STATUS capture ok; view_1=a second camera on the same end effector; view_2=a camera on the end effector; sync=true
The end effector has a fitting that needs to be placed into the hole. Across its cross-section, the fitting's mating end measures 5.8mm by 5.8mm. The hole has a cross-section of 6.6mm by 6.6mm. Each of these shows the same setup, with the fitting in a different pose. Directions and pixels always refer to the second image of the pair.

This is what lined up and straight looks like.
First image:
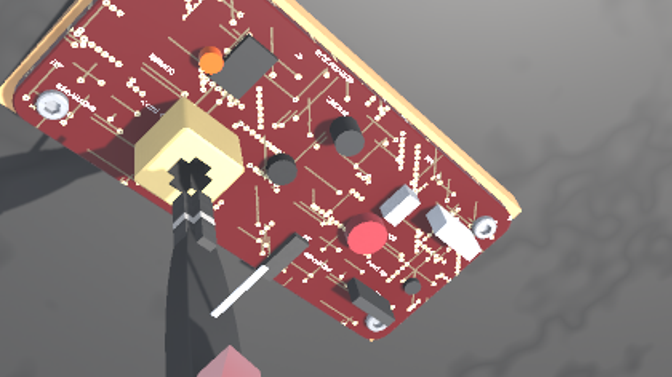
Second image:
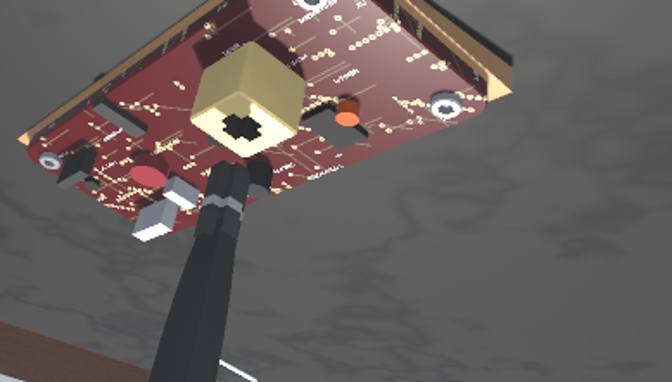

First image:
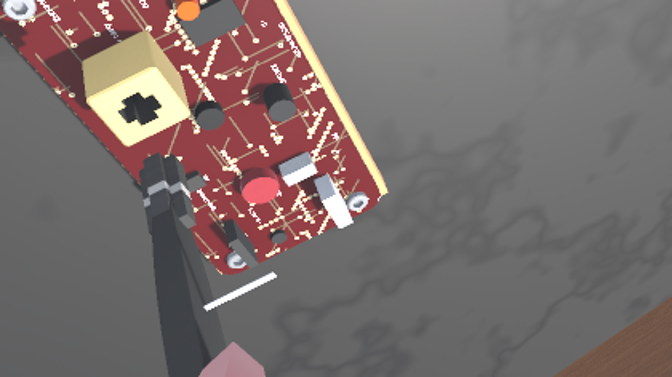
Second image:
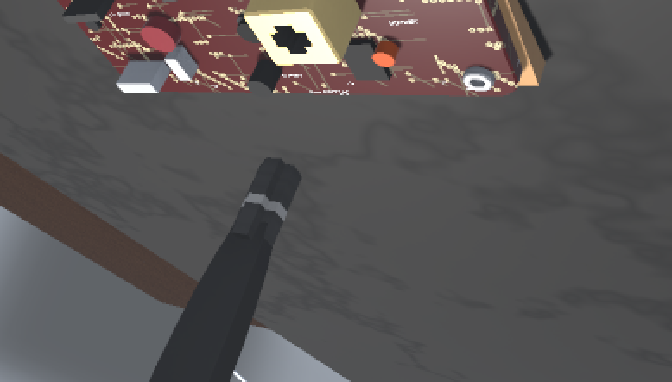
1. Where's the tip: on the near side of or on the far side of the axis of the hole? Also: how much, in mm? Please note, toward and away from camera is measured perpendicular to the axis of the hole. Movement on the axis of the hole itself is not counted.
0.6 mm to the near side
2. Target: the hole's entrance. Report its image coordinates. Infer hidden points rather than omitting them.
(291, 39)

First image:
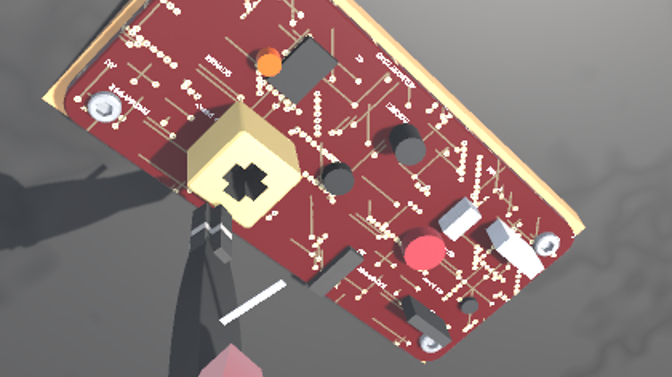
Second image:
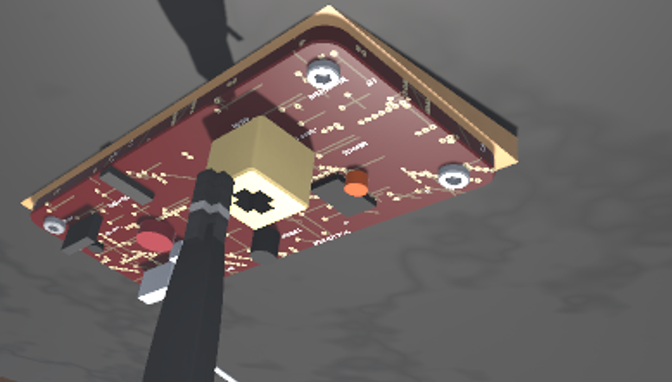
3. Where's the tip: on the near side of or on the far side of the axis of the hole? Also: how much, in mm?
4.5 mm to the near side
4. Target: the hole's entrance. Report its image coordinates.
(253, 201)

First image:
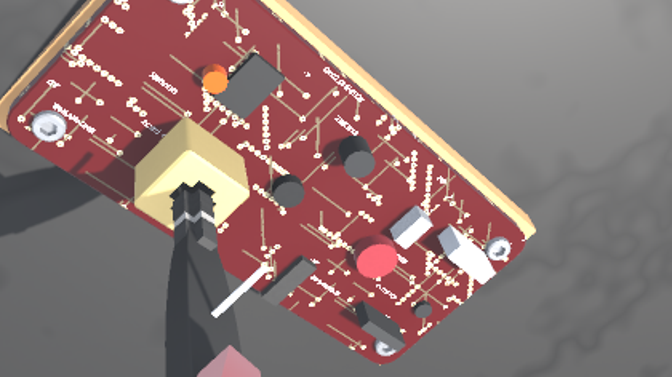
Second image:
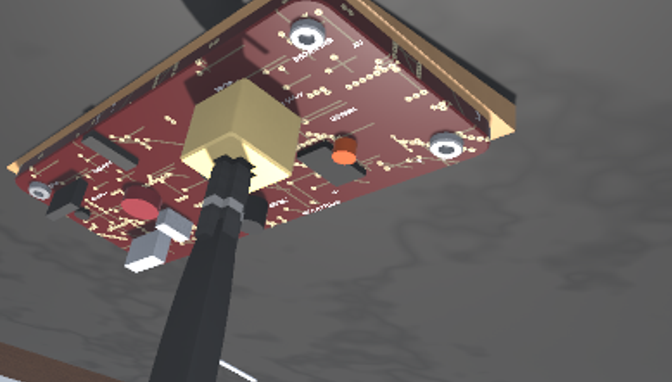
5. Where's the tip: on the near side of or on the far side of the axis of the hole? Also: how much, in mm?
0.0 mm
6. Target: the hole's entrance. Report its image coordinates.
(234, 168)

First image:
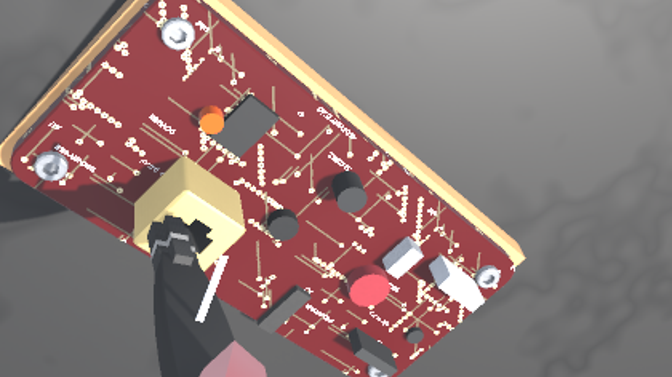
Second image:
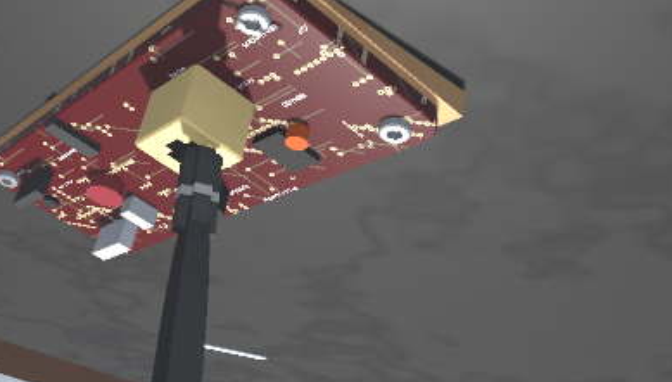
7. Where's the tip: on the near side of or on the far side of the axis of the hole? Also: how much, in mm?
3.9 mm to the near side
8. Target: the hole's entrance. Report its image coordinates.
(187, 152)
